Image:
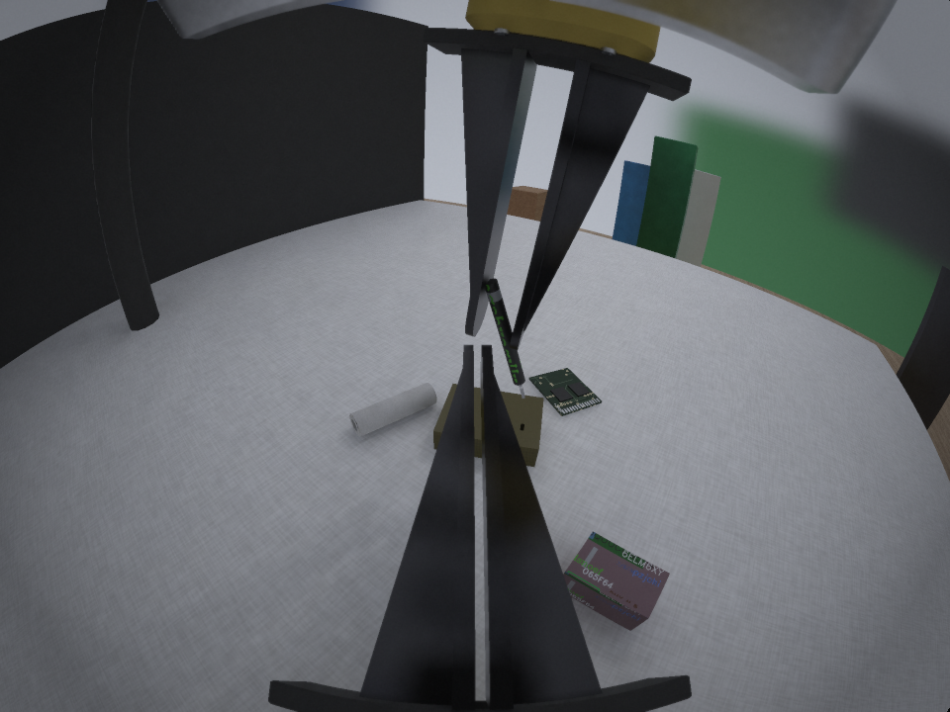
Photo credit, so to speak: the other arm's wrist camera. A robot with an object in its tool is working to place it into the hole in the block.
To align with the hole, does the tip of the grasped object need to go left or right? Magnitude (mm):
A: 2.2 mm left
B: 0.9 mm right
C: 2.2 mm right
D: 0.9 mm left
C
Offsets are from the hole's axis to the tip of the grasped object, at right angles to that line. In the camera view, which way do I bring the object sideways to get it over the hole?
To the right
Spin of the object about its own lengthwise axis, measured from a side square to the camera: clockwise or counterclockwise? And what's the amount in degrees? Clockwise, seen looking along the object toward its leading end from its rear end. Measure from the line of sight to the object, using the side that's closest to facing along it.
Can't tell exactly from this view: probably between 23° clockwise and 17° counterclockwise. A closer look or another angle would help.
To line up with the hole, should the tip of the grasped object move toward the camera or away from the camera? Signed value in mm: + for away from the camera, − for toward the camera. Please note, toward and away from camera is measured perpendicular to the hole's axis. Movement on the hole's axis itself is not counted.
1.8
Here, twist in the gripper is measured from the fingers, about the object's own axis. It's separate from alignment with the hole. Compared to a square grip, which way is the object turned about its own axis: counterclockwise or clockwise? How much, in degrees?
Unclear from this view: probably between 1° counterclockwise and 41° counterclockwise. A closer look or another angle would help.
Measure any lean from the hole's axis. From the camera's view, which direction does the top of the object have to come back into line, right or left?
Right
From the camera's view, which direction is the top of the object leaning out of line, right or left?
Left
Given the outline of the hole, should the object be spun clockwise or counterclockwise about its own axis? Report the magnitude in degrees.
Hard to tell from this view: probably between 16° clockwise and 24° counterclockwise. I'd look again from closer, or from another side.
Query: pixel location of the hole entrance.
(522, 427)
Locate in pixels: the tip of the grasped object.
(523, 395)
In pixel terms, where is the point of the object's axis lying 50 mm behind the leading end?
(496, 301)
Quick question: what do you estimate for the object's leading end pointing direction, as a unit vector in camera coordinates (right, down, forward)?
[0.29, 0.83, 0.47]
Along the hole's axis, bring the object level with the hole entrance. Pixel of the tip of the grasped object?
(517, 428)
